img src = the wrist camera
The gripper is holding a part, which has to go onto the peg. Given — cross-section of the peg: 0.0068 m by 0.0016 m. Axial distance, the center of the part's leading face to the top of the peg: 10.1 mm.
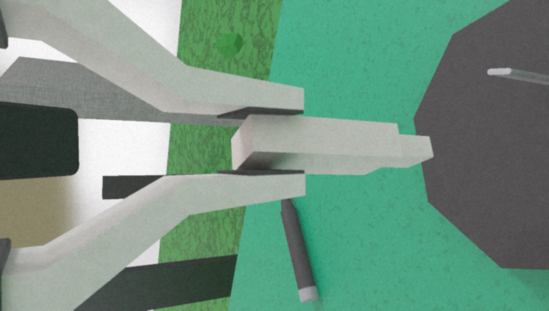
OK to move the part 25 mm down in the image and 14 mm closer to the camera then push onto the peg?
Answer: Not yet. That move goes the wrong way. Tilt the part's tail end 6 deg closer to the camera, pivoting on its leading end. Twist it 27 deg clockwise, as seen from its tail end. Shift the part 25 mm up in the image and 14 mm closer to the camera. Then guide it straight on.
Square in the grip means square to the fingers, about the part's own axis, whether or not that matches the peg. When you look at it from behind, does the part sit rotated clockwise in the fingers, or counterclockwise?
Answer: counterclockwise
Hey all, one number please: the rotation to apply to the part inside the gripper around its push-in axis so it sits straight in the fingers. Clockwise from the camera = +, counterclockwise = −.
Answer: 17°
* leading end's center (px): (418, 152)
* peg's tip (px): (498, 71)
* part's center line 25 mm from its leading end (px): (348, 149)
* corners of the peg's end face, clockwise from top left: (488, 68), (511, 67), (510, 74), (487, 74)
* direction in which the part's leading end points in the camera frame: [0.93, 0.03, 0.37]
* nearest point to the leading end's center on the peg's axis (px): (475, 67)
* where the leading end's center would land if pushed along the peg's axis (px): (441, 153)
